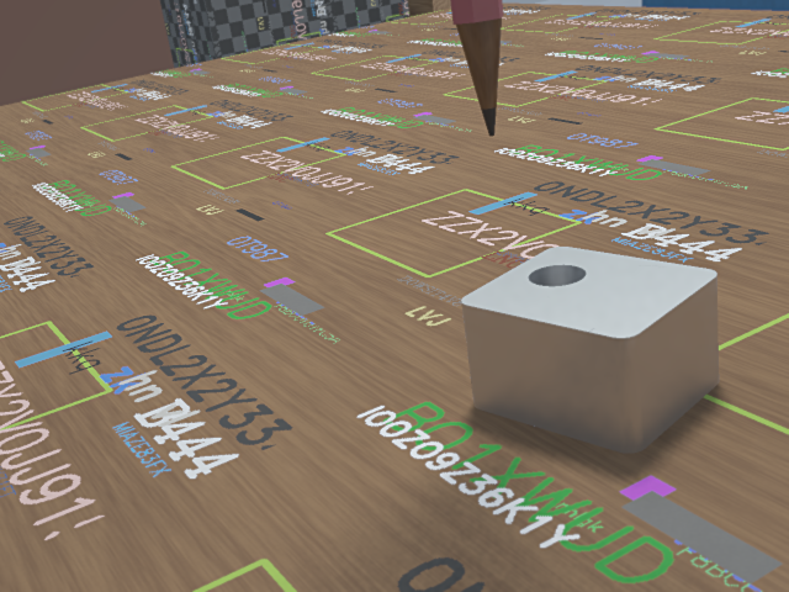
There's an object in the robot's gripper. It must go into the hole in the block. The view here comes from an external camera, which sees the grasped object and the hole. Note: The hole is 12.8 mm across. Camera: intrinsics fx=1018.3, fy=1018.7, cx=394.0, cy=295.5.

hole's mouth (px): (557,275)
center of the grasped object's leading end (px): (491,135)
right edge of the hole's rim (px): (586,272)
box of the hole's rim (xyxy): [528, 264, 586, 286]
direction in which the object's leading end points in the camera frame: [0.14, 0.94, 0.31]
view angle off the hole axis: 68 degrees
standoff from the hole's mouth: 35 mm
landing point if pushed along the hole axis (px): (507,291)
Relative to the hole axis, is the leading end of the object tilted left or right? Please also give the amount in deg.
right, 1 degree
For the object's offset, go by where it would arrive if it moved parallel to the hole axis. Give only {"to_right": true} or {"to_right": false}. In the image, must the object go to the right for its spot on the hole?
{"to_right": true}
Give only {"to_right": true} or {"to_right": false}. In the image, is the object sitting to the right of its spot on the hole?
{"to_right": false}
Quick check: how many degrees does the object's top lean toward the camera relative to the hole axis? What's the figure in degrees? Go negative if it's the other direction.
-4
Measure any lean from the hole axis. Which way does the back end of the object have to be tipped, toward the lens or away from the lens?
Toward the lens
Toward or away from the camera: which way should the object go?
Away from the camera
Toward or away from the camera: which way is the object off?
Toward the camera
